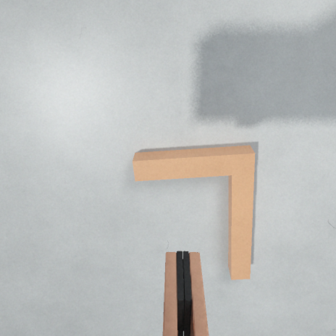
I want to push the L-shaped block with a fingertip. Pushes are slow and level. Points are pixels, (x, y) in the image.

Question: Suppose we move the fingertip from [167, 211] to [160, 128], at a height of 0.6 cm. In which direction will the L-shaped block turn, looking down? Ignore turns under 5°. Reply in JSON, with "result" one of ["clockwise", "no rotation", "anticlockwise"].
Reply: {"result": "clockwise"}

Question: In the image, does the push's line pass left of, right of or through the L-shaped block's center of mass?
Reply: Left of it

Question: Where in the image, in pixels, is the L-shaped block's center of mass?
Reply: [219, 197]

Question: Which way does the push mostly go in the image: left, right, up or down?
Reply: up
